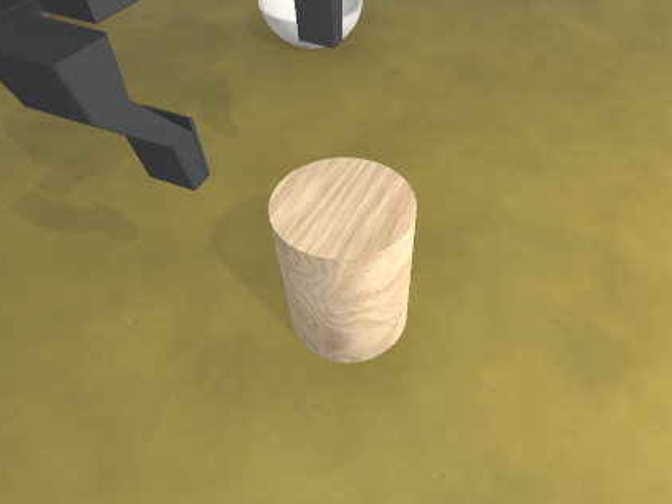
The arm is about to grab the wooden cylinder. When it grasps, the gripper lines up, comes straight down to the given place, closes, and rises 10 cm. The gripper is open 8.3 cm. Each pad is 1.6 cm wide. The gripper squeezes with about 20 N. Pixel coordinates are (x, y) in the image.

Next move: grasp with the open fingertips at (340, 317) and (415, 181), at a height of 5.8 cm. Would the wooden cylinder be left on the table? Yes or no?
No
